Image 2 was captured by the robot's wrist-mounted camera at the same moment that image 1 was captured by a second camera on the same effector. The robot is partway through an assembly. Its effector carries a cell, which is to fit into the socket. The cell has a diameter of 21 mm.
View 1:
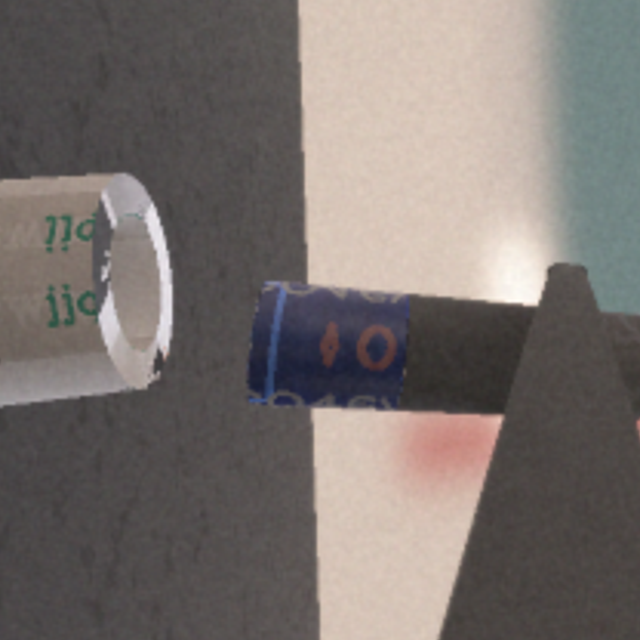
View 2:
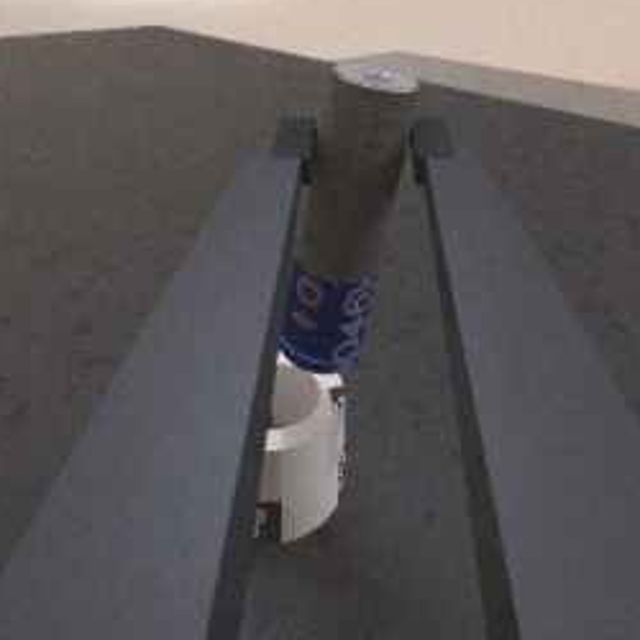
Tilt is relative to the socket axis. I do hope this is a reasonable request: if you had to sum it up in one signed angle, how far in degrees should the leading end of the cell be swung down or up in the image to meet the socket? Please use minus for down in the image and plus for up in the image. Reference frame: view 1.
-11°
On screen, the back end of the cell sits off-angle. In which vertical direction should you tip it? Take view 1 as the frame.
Up
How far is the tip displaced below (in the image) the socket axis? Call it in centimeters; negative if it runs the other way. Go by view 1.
+1.2
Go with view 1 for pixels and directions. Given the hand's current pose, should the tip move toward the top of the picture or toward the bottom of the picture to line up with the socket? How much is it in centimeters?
up, 1.2 cm
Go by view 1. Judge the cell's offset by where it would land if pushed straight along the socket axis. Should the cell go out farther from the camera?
No
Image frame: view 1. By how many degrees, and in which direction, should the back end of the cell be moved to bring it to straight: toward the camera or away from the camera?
3°, toward the camera
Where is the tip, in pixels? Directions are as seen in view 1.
(257, 341)
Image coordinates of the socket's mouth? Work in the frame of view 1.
(137, 281)
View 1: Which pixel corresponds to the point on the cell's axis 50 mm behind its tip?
(539, 360)
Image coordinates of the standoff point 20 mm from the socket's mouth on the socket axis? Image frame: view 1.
(268, 269)
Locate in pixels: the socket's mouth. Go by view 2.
(276, 394)
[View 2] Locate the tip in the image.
(319, 344)
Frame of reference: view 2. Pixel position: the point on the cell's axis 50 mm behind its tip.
(358, 157)
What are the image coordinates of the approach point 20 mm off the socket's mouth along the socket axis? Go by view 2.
(274, 324)
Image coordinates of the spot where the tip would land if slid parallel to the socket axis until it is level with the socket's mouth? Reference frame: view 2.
(320, 405)
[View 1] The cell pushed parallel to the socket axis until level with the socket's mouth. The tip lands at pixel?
(147, 354)
